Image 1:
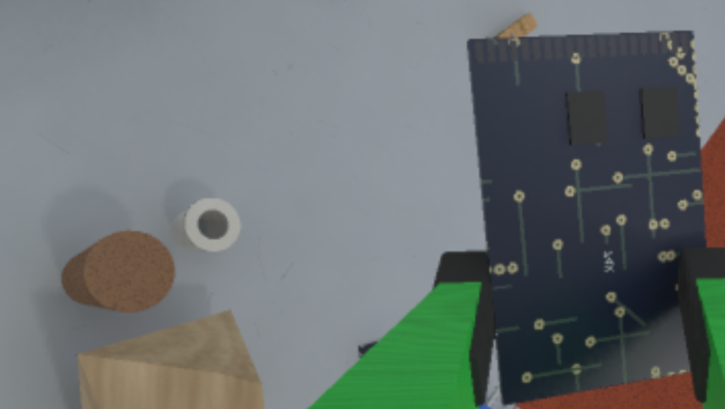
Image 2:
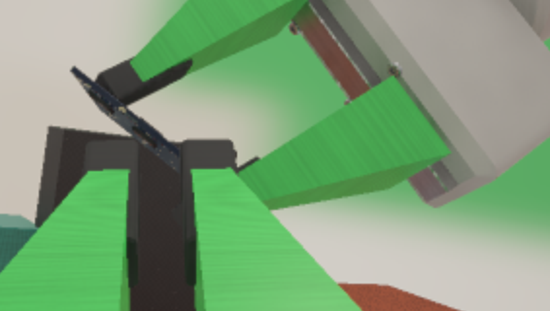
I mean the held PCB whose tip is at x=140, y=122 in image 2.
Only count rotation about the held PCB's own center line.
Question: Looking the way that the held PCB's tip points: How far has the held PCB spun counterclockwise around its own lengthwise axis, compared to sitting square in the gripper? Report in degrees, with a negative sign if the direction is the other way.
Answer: -17.9
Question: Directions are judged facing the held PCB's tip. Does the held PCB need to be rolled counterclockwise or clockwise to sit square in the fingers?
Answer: Clockwise
